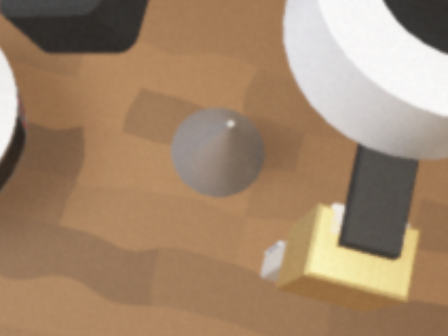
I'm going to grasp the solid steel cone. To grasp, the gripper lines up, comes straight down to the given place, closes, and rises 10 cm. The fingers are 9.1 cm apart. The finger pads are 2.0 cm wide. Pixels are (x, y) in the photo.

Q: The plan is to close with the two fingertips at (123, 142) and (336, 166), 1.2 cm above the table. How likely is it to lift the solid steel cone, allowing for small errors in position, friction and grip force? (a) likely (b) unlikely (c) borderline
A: c
